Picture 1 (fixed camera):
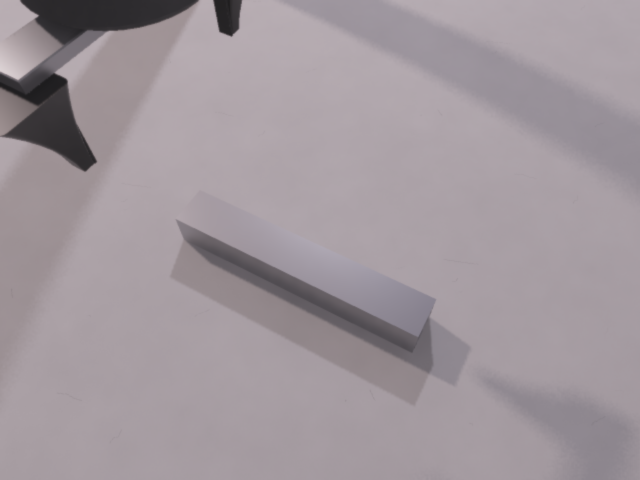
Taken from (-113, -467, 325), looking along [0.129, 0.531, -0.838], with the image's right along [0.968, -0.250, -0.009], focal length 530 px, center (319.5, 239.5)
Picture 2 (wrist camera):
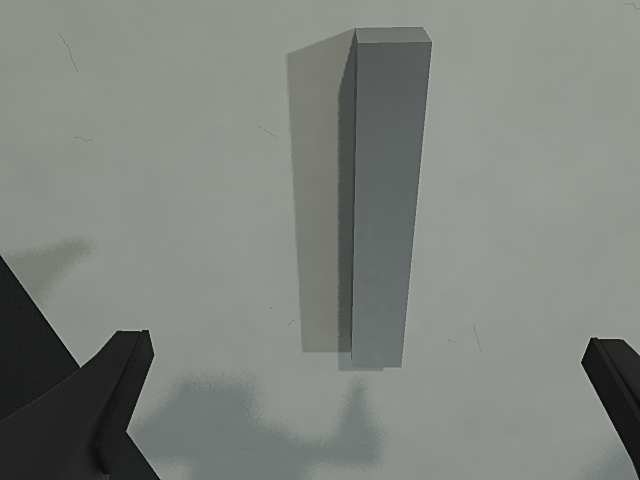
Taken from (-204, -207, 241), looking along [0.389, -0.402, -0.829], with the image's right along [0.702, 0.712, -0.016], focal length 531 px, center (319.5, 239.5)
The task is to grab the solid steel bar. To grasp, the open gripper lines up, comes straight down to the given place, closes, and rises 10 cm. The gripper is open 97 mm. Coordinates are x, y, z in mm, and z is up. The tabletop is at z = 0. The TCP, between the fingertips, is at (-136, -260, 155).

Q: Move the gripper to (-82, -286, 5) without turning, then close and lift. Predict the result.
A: It's held firmly, and lifts cleanly.

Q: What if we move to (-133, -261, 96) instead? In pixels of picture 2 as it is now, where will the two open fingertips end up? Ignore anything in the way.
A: (211, 215) and (515, 219)

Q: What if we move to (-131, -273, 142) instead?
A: (157, 339) and (532, 345)
